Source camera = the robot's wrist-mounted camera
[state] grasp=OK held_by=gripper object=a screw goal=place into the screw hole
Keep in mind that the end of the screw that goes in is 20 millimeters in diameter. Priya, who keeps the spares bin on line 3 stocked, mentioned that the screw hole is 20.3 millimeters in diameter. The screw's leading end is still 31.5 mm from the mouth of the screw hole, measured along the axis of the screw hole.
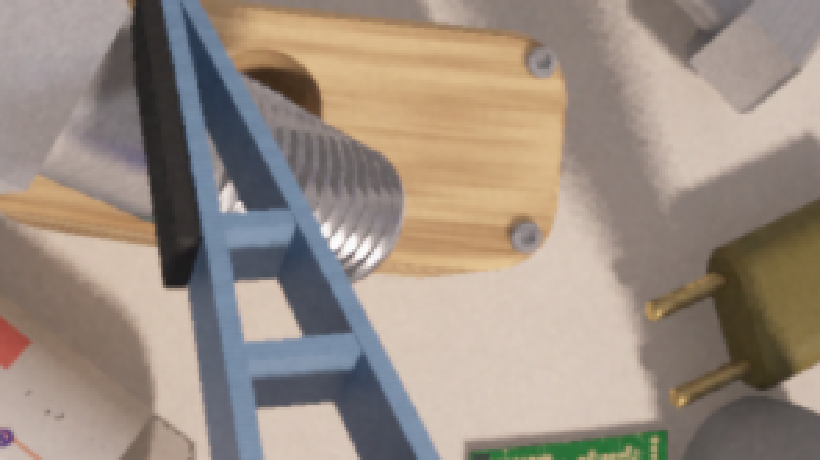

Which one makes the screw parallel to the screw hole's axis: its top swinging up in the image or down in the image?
Down
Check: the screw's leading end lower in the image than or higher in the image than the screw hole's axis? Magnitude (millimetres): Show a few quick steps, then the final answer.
Leading end at (344, 217), screw hole at (260, 110)
Gap along the axis ≈ 31.5 mm
Pushed straight in, it lands at (314, 230)
Its miss has a component of 124.6 px down in the image
Scale that way ≈ 6.24 px/mm
Offset = 124.6 / 6.24 = 20.0 mm
So: 20.0 mm lower
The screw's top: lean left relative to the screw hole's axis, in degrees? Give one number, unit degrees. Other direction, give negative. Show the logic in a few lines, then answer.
Leading end at (344, 217)
50 mm back along its center line: (99, 99)
If it were straight, that would be at (422, 180)
The difference has a component of 308.8 px left
At about 10.16 px/mm, that's 308.8 / 10.16 = 30.4 mm
Its top leans asin(30.4 / 50) = 37° that way, so its leading end points right
So: 37
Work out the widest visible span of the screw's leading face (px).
137
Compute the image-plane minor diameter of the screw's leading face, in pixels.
110
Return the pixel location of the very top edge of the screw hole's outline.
(256, 48)
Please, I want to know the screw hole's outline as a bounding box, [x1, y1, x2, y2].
[197, 48, 323, 173]
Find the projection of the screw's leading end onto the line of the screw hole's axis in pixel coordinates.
(279, 75)
